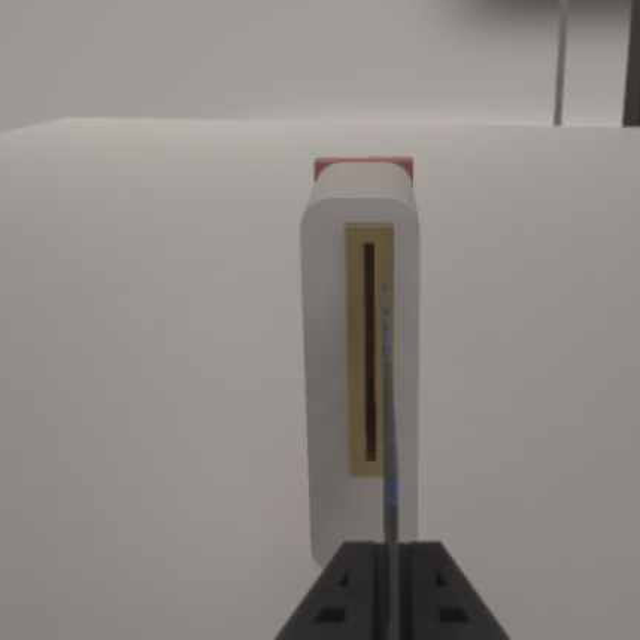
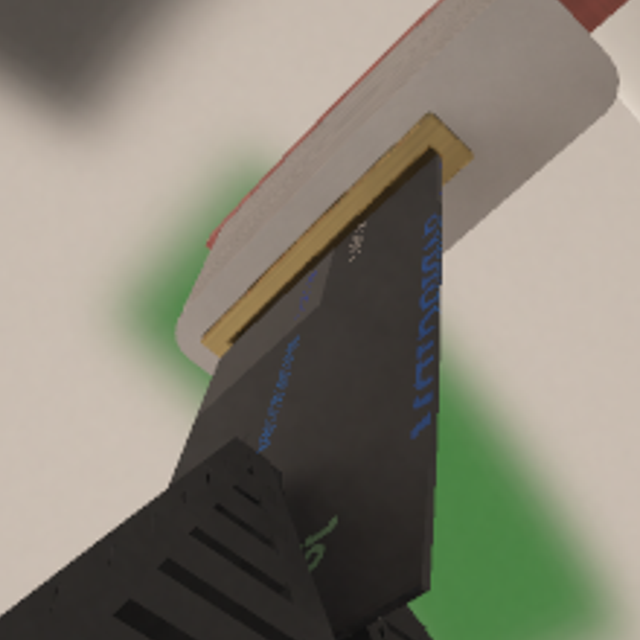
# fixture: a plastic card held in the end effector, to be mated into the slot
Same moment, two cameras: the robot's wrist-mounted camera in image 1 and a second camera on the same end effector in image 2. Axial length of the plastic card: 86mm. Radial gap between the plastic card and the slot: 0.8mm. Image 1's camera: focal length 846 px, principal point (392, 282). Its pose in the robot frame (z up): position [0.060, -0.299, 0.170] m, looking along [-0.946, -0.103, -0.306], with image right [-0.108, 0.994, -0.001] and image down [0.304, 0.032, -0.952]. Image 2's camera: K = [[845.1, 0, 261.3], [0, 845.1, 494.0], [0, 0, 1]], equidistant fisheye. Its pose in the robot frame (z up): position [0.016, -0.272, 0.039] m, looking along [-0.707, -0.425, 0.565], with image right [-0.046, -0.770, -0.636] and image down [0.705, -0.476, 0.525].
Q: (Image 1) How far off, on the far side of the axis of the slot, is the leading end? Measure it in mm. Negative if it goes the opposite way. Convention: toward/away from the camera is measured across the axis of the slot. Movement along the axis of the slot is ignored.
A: 3.9
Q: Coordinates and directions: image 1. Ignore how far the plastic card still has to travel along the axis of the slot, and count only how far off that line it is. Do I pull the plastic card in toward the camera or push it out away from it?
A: Pull it in toward the camera, 3.9 mm.
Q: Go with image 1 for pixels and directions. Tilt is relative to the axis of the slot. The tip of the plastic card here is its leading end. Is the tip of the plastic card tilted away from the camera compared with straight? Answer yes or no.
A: yes
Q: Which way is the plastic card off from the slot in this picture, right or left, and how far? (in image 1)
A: Right, 3.5 mm
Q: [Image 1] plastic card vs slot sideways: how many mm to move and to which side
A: 3.5 mm, left
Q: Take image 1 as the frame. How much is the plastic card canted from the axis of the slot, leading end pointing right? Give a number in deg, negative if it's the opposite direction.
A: -1
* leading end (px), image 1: (384, 402)
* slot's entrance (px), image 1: (370, 357)
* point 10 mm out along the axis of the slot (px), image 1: (369, 375)
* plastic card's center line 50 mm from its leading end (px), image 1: (389, 522)
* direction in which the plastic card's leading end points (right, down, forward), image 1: [-0.02, -0.25, 0.97]
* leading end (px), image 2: (321, 264)
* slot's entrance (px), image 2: (327, 254)
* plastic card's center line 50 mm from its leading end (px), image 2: (267, 456)
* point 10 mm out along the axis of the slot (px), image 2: (323, 277)
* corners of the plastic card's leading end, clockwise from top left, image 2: (225, 352), (431, 159), (435, 163), (228, 355)
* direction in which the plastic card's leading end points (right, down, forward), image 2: [0.18, -0.67, 0.72]
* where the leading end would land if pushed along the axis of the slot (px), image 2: (328, 228)
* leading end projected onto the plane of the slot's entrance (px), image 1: (384, 373)
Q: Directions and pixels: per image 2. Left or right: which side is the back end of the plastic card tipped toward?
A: Left
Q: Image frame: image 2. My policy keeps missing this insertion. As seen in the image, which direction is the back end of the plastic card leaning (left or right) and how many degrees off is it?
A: Left, 2 degrees
